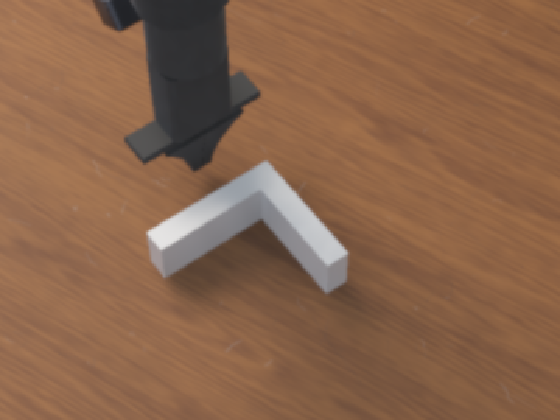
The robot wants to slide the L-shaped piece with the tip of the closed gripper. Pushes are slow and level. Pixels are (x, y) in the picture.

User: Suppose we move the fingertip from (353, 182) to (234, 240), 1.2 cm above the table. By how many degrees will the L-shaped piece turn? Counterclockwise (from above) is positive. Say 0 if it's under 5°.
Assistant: 0

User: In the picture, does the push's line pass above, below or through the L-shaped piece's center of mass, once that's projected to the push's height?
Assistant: Through it

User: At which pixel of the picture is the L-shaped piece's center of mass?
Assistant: (253, 226)

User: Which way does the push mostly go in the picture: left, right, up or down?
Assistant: left
